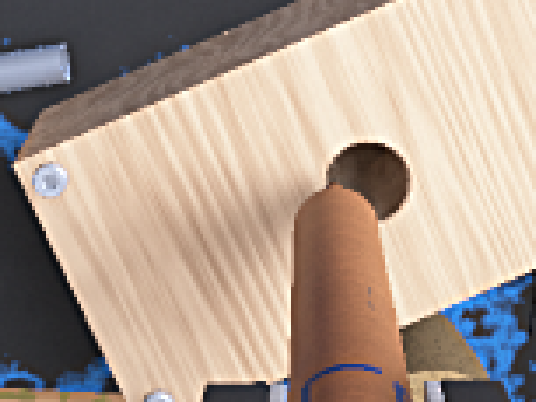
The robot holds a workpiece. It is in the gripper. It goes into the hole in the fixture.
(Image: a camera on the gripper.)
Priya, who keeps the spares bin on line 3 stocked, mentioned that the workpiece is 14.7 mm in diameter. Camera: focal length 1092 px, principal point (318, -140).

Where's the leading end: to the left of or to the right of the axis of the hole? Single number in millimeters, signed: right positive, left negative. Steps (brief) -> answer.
Leading end at (332, 184), hole at (367, 184)
Gap along the axis ≈ 0.2 mm
Pushed straight in, it lands at (332, 183)
Its miss has a component of 33.8 px left
Scale that way ≈ 5.11 px/mm
Offset = 33.8 / 5.11 = 6.6 mm
=> -6.6
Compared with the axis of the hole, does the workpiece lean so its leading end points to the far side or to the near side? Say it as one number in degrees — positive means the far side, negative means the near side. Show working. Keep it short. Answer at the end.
Leading end at (332, 184)
50 mm back along its center line: (340, 285)
If it were straight, that would be at (359, 318)
The difference has a component of 35.8 px to the near side
At about 6.28 px/mm, that's 35.8 / 6.28 = 5.7 mm
Its back end leans asin(5.7 / 50) = 7° that way, so its leading end points to the far side
=> 7
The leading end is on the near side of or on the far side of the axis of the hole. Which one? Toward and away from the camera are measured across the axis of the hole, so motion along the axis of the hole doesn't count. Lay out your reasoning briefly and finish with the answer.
Leading end at (332, 184), hole at (367, 184)
Gap along the axis ≈ 0.2 mm
Pushed straight in, it lands at (332, 183)
Its miss has a component of 9.2 px to the near side
Scale that way ≈ 4.87 px/mm
Offset = 9.2 / 4.87 = 1.9 mm
=> Near side
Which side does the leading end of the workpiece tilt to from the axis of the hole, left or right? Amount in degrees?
Right, 2°
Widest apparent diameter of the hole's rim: 85 px
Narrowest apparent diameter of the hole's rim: 80 px
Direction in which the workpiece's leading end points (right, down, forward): [-0.01, -0.01, 1.00]
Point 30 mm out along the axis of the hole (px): (387, 256)
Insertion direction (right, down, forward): [-0.07, -0.11, 0.99]
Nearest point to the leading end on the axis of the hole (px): (367, 184)
